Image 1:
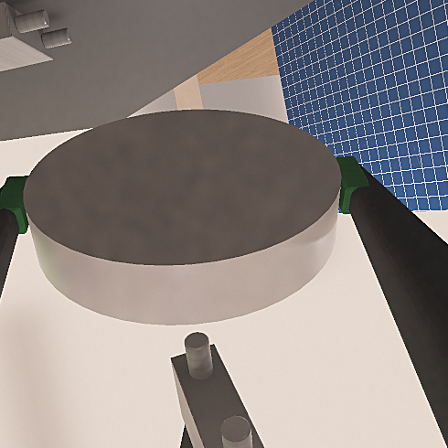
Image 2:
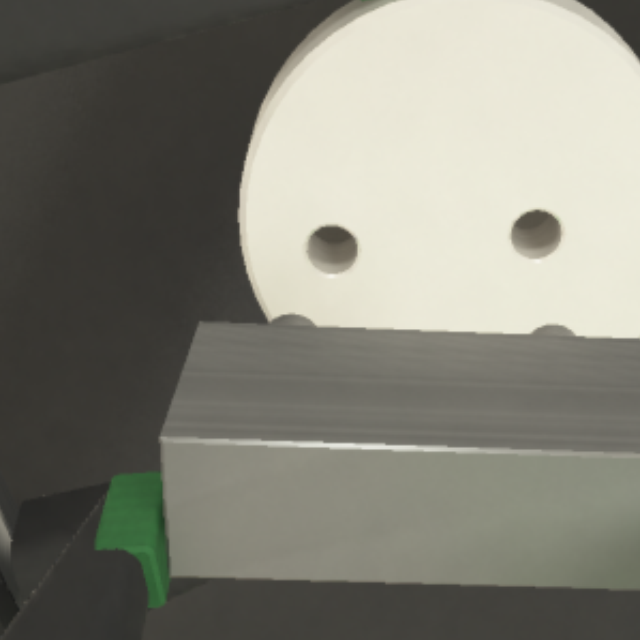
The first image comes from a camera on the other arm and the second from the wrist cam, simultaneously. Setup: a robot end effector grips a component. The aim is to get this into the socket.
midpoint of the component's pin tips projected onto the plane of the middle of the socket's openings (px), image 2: (412, 213)
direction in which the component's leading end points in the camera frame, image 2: [-0.03, -0.50, 0.86]
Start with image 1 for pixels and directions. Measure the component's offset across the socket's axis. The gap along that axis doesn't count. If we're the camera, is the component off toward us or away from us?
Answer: toward us
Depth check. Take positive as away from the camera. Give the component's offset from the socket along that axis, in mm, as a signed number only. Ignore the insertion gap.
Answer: -2.5
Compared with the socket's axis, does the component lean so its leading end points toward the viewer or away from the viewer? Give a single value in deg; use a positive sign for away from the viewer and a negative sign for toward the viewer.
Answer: 0
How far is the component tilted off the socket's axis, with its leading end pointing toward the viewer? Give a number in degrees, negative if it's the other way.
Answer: 0
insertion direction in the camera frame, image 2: [-0.04, -0.56, 0.83]
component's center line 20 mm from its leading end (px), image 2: (426, 405)
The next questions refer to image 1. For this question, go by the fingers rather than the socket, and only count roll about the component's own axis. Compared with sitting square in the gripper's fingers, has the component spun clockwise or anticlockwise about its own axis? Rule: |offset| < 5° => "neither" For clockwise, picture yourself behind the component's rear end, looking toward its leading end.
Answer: clockwise
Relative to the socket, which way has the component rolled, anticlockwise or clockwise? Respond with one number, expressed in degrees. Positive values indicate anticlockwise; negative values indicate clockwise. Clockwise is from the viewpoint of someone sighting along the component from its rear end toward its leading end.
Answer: -7
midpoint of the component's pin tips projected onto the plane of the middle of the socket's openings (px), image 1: (207, 241)
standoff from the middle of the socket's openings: 53.5 mm
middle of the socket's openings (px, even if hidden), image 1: (182, 237)
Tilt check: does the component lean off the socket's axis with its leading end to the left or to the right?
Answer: left
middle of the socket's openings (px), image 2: (434, 243)
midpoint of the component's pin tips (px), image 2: (422, 346)
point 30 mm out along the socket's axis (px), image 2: (441, 313)
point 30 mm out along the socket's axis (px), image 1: (189, 320)
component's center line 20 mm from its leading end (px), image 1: (220, 420)
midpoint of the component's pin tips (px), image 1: (214, 379)
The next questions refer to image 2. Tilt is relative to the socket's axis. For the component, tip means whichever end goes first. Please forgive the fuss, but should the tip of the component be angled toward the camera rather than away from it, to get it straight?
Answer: Yes
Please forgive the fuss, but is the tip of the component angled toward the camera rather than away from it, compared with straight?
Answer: No
